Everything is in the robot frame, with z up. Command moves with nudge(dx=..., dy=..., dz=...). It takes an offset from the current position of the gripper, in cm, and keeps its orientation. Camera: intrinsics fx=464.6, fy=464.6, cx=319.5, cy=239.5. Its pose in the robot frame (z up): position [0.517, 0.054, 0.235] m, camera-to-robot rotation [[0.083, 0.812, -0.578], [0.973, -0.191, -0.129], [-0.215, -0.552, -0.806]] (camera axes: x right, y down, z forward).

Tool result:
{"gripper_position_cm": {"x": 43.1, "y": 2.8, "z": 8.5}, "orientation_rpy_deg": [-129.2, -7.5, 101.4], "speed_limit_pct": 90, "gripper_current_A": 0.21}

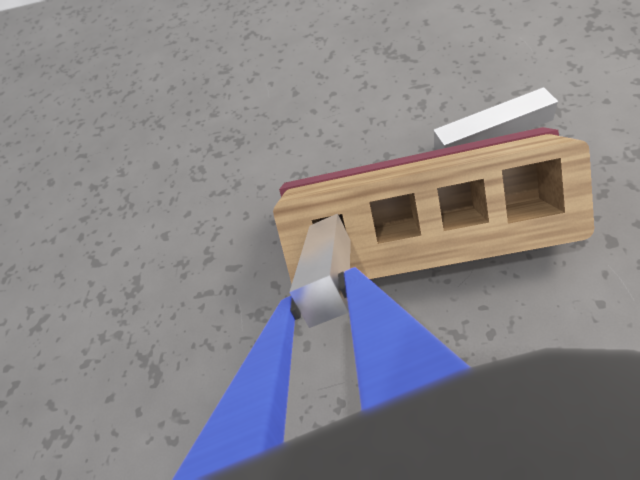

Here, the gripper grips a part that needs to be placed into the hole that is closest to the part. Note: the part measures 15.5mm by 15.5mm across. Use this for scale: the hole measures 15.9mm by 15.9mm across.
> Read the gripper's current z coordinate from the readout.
8.5 cm
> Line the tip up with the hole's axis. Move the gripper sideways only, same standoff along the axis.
nudge(dx=0.0, dy=0.0, dz=0.0)
